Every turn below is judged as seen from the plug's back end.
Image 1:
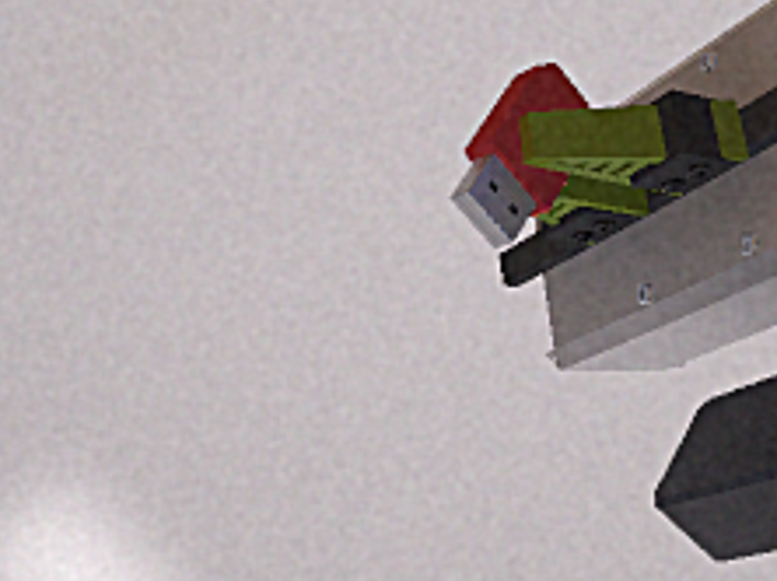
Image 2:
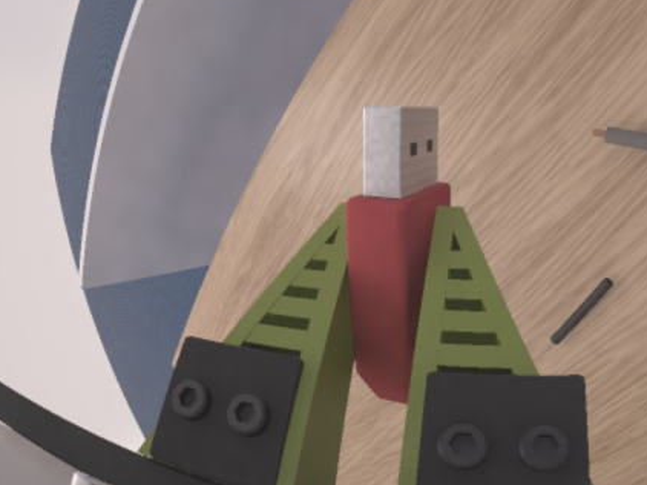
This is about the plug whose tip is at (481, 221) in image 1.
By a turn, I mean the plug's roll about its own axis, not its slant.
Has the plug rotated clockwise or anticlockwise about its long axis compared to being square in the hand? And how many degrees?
anticlockwise, 10 deg
